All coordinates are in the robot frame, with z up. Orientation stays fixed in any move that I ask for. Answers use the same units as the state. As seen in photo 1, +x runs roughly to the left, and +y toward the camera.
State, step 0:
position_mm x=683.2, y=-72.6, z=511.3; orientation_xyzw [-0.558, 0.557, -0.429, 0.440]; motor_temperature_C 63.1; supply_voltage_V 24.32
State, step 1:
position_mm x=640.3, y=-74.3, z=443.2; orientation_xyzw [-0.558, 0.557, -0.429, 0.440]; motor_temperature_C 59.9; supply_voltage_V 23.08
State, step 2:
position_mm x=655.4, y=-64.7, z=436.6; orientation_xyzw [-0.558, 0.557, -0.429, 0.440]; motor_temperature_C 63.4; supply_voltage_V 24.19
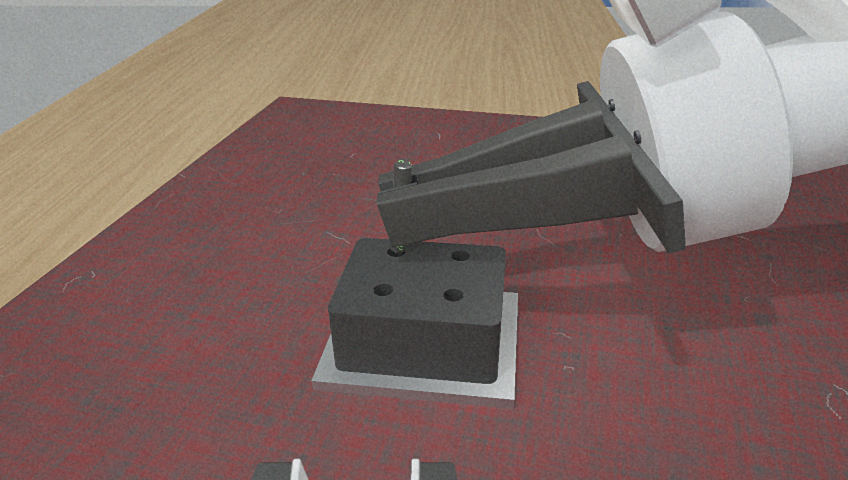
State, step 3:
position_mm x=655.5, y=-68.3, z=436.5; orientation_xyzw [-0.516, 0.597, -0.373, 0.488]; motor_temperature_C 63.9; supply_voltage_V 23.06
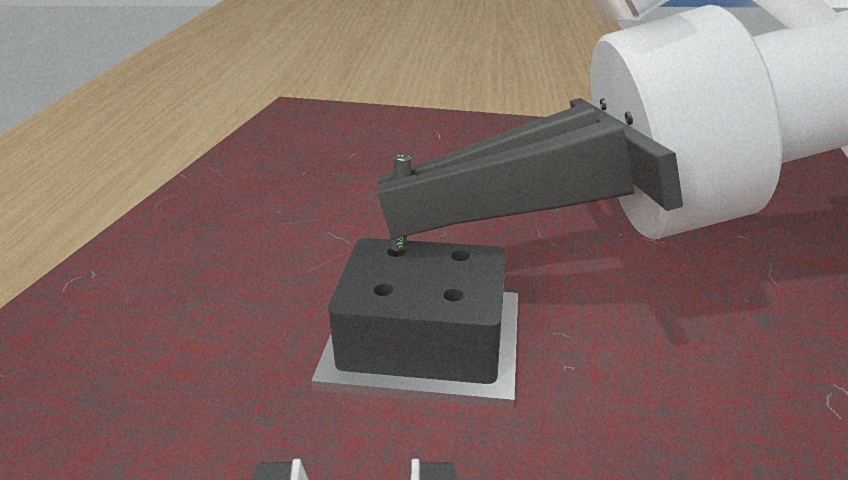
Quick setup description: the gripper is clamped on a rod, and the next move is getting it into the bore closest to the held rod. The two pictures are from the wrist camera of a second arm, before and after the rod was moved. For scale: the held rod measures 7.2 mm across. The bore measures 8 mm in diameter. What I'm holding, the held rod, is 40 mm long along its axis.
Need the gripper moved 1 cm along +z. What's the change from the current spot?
x=0.0, y=0.0, z=10.0

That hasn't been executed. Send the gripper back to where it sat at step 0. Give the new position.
x=683.2, y=-72.6, z=511.3
